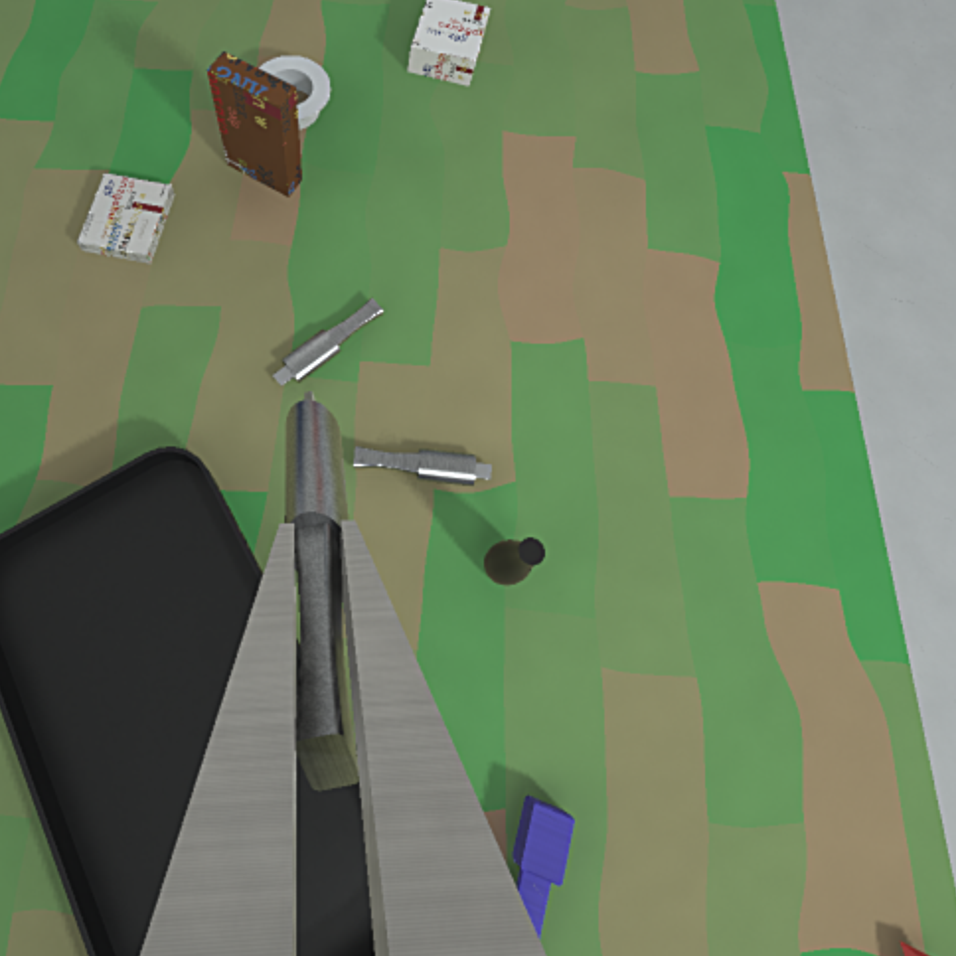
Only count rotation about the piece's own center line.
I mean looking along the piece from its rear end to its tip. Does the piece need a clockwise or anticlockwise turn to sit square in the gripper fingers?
Clockwise
